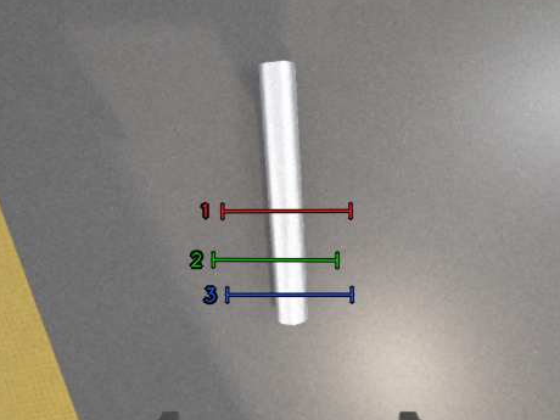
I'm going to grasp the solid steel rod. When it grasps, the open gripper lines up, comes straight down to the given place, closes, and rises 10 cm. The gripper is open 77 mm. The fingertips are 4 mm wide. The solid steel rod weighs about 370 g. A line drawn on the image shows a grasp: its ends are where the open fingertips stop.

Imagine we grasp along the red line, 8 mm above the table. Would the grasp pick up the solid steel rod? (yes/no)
yes
